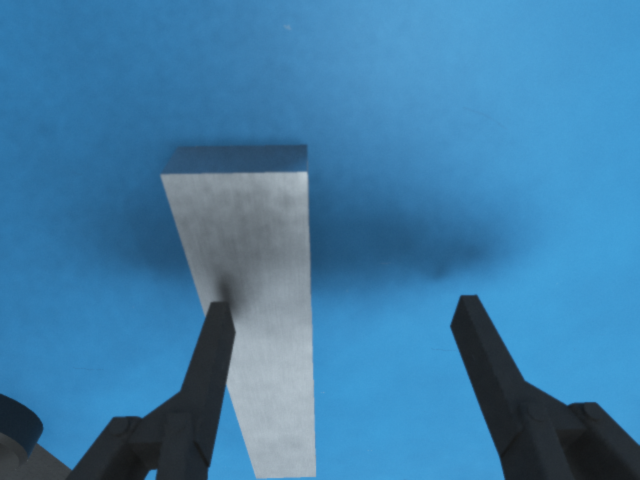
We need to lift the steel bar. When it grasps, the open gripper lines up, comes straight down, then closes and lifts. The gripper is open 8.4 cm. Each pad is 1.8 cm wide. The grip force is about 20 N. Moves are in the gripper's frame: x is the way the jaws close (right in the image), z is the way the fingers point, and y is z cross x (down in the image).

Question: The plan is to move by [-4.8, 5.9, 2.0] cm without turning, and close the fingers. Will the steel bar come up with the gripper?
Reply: Yes

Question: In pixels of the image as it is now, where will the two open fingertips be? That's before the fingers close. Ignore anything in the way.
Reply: [164, 362] and [326, 357]
